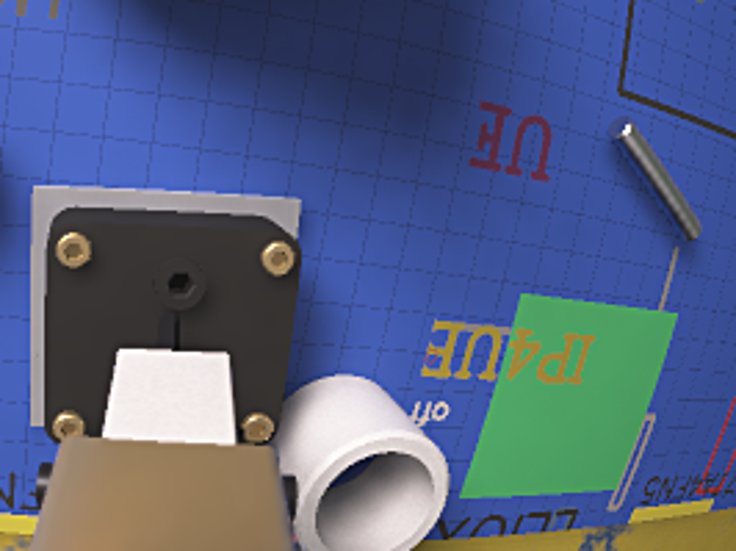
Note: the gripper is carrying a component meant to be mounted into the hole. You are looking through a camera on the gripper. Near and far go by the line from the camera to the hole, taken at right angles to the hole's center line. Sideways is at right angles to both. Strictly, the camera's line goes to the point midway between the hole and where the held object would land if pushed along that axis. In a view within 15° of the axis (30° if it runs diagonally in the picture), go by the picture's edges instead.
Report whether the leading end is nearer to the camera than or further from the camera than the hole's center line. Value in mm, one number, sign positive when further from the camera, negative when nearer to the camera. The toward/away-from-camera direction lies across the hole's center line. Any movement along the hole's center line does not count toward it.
4.3

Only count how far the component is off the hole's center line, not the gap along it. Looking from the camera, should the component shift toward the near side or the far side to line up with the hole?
Near side

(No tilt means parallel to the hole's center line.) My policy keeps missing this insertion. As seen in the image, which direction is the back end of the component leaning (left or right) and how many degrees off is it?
Left, 12 degrees

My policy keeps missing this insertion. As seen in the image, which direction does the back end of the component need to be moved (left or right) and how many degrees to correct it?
Right, 12 degrees

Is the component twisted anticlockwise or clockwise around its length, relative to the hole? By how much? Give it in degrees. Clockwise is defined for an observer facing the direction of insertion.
Hard to tell from this view: somewhere between 1° clockwise and 31° anticlockwise. A closer look or another angle would help.

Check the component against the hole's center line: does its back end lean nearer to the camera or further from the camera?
further

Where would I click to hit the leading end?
x=169, y=320

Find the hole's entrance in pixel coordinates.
x=180, y=285

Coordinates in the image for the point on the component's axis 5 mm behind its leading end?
x=168, y=333

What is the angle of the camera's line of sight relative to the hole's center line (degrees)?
19°

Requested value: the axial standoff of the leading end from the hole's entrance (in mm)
4.5 mm

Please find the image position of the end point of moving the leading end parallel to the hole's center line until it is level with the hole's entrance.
x=166, y=312
